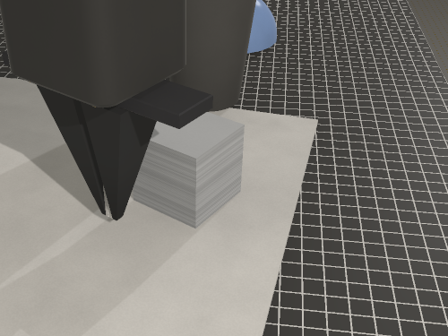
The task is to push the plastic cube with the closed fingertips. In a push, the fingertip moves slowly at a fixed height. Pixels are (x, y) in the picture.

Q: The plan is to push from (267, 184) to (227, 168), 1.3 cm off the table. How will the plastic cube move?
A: It slides, and turns counterclockwise by about 20° (seen from above).
